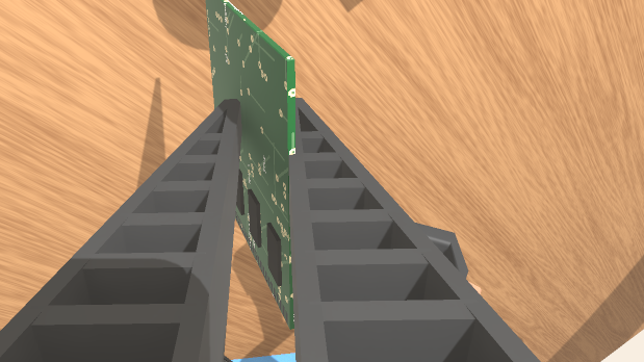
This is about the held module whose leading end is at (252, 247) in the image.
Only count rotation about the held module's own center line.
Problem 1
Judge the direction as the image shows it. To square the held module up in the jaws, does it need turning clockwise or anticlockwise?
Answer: Clockwise
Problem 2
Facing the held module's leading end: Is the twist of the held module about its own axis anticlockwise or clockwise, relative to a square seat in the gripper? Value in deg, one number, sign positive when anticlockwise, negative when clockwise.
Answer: -21
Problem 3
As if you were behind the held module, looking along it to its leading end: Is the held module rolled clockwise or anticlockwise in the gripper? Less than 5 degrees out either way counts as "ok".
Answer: Anticlockwise
